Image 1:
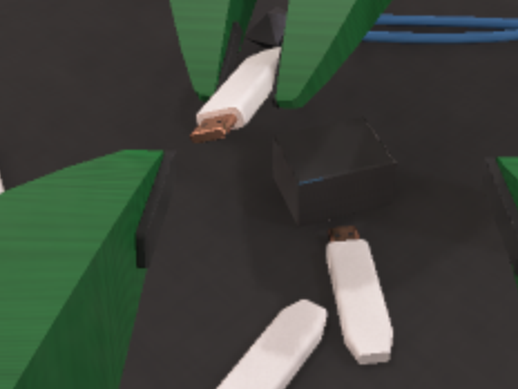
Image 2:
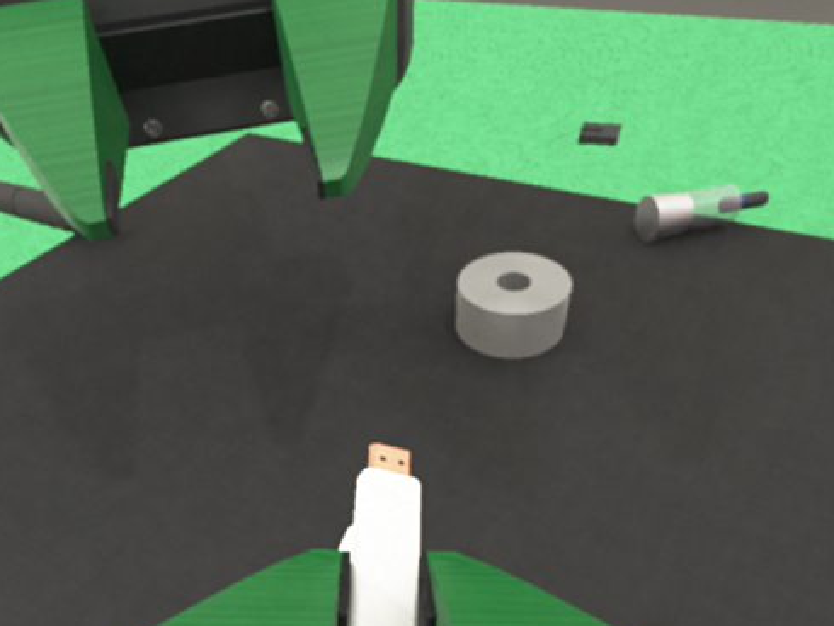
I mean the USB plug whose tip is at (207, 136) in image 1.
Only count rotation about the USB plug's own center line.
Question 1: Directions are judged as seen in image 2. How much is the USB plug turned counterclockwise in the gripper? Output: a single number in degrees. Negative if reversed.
-17
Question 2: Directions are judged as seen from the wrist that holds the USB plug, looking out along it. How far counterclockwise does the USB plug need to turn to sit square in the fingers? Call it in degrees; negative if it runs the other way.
17
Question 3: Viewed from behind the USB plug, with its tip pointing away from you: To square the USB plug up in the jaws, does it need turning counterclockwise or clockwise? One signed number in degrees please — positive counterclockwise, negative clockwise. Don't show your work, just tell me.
17
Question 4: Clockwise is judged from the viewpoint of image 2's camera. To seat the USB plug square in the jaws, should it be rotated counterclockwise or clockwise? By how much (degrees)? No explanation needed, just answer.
Counterclockwise, 17°
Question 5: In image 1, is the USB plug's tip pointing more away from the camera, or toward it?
Toward
